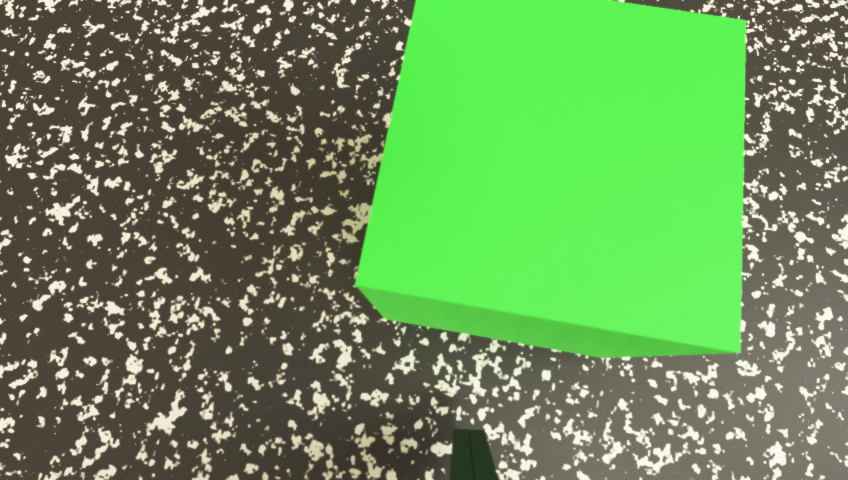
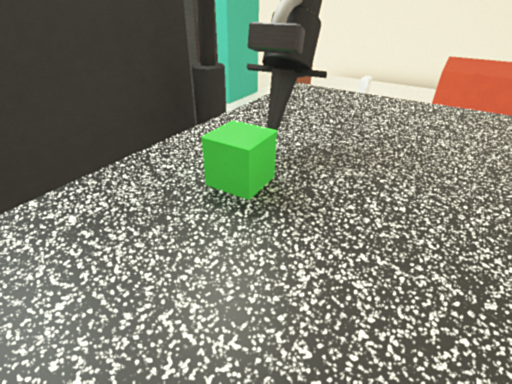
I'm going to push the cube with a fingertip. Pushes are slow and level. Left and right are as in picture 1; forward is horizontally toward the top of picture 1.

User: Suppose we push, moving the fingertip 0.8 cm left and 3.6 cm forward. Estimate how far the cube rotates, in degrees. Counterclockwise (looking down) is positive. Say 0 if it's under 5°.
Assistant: -14
